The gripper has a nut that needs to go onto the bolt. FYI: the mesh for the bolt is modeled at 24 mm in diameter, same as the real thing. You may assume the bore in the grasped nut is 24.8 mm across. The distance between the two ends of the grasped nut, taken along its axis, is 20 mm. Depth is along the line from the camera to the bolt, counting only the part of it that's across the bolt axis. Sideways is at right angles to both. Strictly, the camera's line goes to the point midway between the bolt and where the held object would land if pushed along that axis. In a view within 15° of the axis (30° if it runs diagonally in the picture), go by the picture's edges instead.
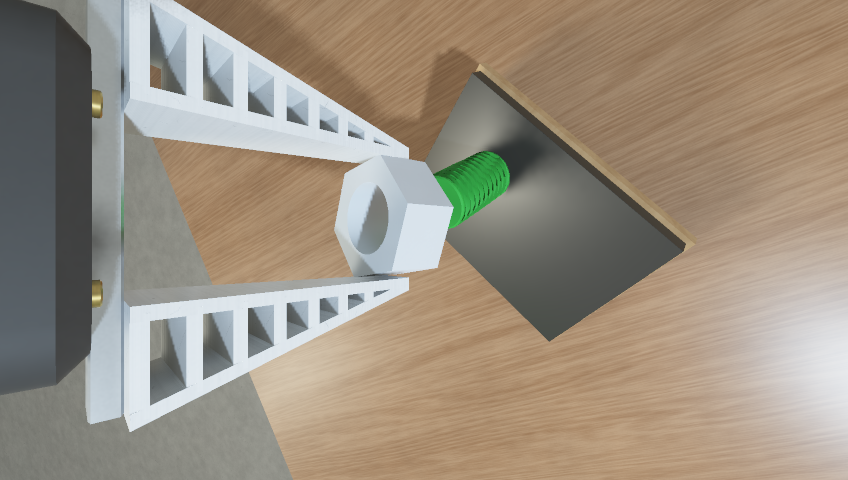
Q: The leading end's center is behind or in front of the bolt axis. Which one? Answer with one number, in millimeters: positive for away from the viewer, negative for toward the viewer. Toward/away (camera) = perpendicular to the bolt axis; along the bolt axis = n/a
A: 0
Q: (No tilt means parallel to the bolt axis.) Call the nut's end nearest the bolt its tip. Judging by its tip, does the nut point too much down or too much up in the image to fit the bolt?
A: down
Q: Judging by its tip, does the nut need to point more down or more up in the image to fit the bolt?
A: up
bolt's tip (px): (439, 203)
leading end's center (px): (411, 220)
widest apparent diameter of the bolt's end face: 53 px
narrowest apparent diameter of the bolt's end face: 39 px
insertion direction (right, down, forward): [0.60, -0.40, 0.69]
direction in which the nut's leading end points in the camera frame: [0.74, 0.00, 0.68]
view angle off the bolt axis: 42 degrees
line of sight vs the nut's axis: 49 degrees
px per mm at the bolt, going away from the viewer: 1.8
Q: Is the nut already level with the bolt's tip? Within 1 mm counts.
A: no
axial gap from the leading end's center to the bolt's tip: 18 mm
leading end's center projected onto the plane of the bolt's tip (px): (439, 203)
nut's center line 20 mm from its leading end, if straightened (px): (375, 241)
